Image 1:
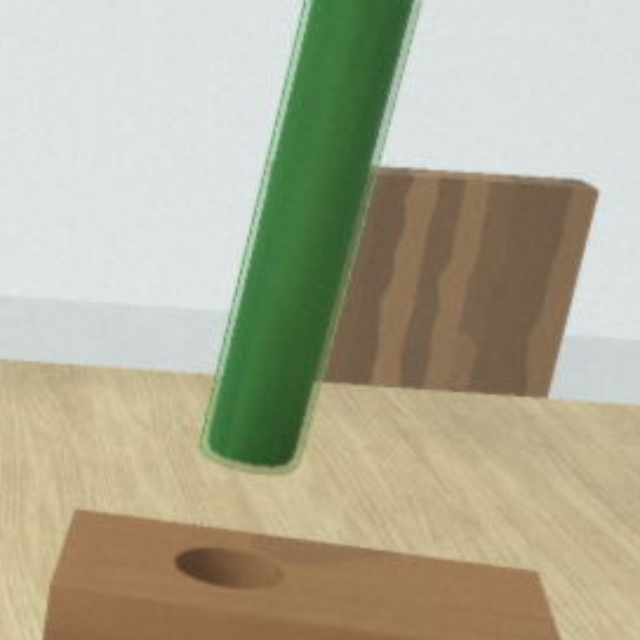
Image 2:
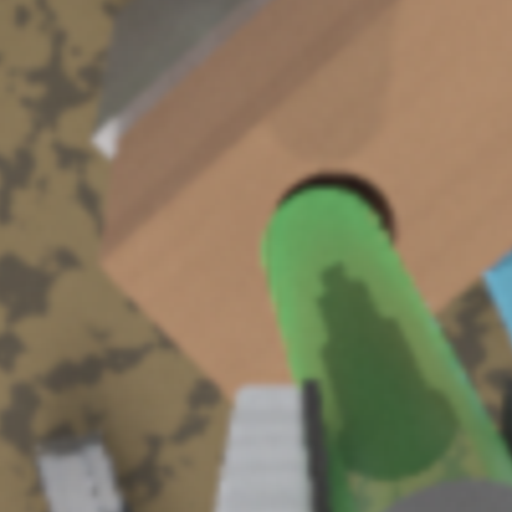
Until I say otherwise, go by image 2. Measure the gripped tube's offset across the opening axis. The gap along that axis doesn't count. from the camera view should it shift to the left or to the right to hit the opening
to the right
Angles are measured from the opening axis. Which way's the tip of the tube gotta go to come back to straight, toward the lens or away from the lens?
Toward
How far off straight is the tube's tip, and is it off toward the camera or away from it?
3.6°, away from the camera
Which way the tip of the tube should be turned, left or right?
It should be turned to the right.
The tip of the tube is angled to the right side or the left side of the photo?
It is angled to the left side.
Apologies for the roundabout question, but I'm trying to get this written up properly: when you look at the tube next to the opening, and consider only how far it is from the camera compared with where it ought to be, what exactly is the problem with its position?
It's too close to the camera
